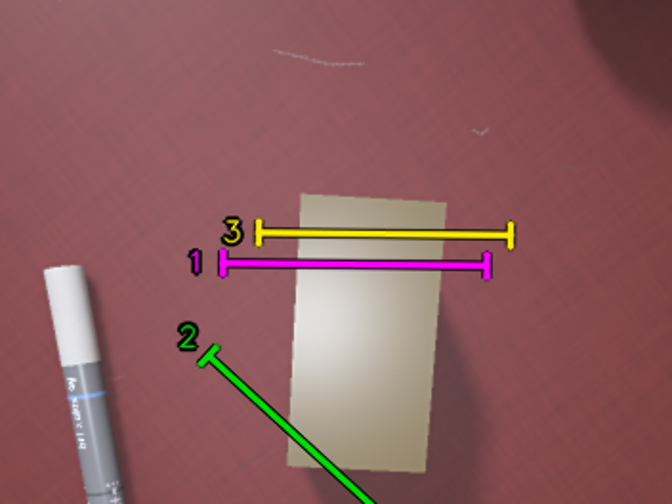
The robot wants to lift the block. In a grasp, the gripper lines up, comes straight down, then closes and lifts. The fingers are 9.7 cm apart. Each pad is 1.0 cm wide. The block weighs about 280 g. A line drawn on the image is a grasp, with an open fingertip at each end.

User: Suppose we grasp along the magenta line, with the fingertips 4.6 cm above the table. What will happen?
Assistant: It's held firmly, and lifts cleanly.
